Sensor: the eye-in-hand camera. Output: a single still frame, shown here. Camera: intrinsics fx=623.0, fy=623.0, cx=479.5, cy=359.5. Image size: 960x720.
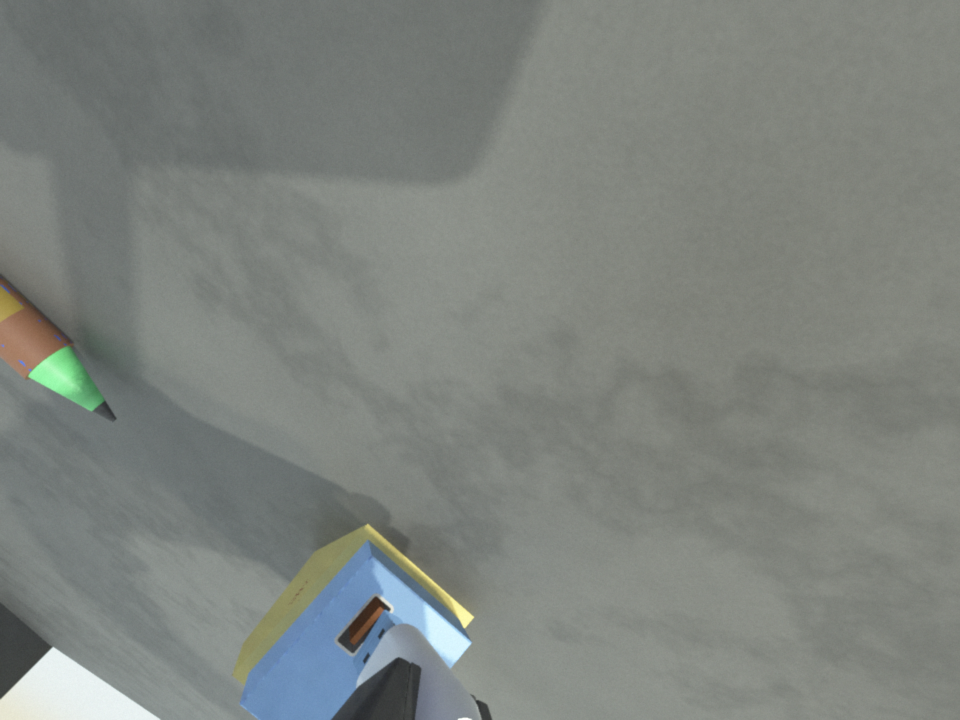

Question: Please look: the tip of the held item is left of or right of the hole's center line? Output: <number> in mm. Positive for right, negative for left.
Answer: 2

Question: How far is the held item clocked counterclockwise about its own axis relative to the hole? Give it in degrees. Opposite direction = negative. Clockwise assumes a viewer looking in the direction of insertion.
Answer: 8.4

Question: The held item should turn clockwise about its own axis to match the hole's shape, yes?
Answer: Yes

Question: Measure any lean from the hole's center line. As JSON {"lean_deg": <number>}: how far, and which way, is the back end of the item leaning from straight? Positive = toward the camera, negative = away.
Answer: {"lean_deg": -2.4}

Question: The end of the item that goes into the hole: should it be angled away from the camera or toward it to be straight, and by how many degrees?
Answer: Away from the camera, 2.4°

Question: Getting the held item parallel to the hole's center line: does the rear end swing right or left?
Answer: Left

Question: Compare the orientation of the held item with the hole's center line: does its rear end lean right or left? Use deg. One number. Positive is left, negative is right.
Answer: -9.1

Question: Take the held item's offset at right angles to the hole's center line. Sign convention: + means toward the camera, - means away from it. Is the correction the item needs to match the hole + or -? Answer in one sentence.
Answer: The correction is +.
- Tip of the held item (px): x=376, y=639
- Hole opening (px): x=364, y=624
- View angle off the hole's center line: 20.4°
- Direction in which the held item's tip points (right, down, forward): [-0.38, 0.02, 0.92]
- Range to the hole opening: 15.1 cm

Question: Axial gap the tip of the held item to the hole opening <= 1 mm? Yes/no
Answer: No
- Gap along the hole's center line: 7 mm
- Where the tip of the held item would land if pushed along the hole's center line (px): x=374, y=626
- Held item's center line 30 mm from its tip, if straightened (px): x=388, y=712
